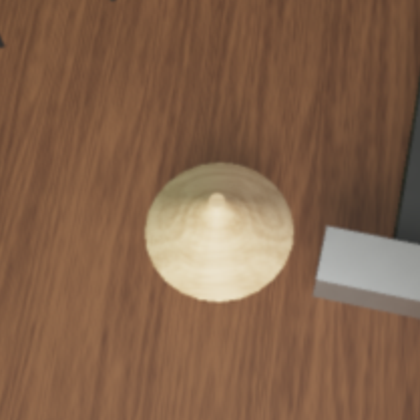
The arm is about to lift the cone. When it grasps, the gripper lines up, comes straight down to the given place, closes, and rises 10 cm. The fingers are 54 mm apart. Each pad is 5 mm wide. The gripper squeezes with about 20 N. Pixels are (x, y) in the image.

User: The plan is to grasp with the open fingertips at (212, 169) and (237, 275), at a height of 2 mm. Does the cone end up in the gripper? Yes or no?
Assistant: No
